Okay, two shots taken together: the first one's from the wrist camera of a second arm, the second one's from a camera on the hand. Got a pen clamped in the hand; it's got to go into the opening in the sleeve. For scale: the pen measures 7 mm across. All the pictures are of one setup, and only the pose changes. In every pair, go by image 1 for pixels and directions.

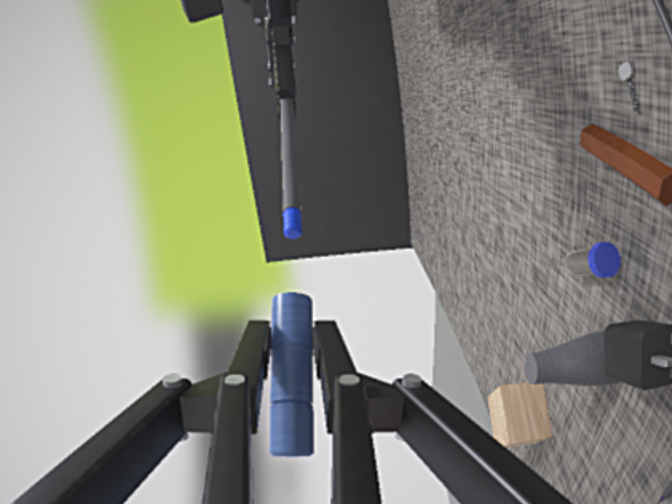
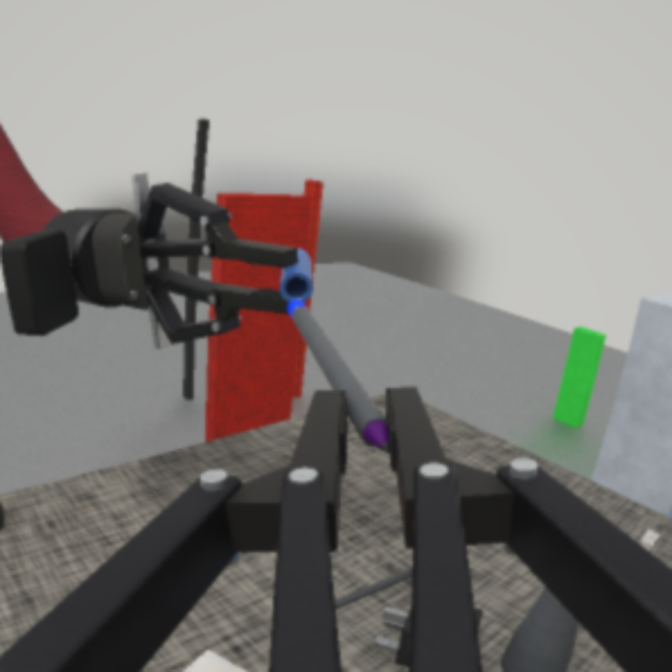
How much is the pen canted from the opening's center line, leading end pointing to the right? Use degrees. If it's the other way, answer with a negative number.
2
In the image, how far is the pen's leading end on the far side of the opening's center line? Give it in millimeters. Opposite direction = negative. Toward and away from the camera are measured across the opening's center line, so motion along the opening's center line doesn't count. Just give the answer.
-0.2
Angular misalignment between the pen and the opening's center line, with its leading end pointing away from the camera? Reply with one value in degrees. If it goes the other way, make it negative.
-9
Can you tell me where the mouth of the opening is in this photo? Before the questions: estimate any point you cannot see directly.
(292, 300)
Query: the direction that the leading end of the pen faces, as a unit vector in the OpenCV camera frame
[0.03, 0.86, -0.51]

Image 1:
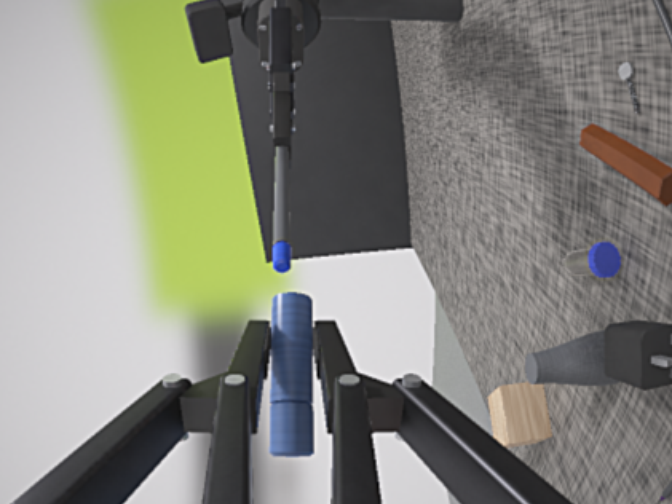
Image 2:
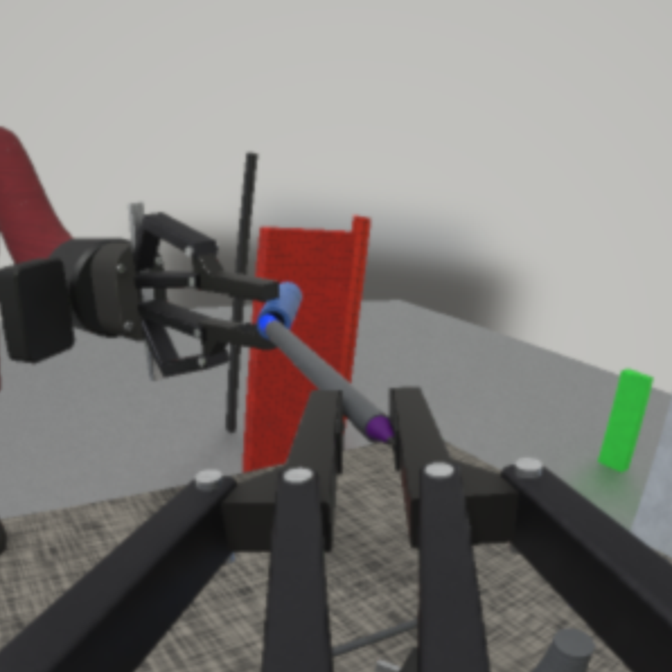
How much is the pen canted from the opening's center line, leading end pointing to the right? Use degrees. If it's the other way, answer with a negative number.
1
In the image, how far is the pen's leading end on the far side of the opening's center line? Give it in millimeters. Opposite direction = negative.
-0.5
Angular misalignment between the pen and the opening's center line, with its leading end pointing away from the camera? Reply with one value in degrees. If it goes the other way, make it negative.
-21
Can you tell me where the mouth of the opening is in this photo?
(292, 300)
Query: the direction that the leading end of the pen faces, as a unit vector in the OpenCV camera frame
[0.02, 0.74, -0.67]

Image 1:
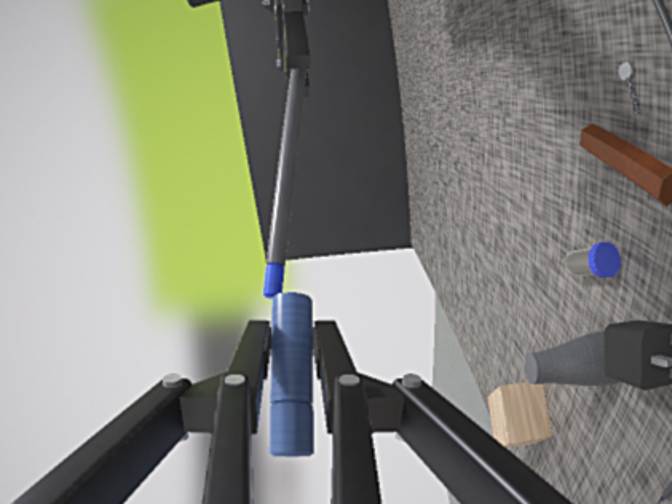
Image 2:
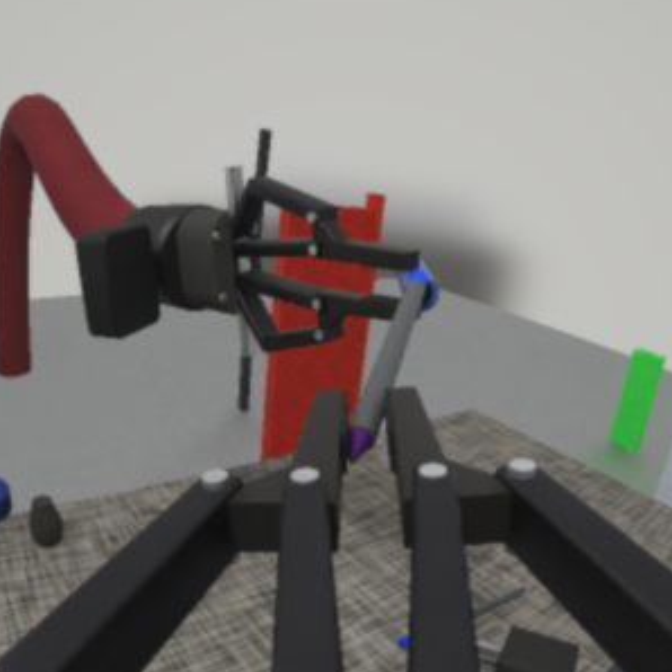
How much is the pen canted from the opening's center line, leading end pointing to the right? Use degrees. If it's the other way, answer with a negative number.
-5
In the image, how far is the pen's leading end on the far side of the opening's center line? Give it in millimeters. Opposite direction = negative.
-0.4
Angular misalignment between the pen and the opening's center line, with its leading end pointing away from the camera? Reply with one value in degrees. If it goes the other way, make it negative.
13
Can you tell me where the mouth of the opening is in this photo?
(292, 300)
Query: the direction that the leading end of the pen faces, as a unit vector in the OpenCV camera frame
[-0.10, 0.98, -0.16]
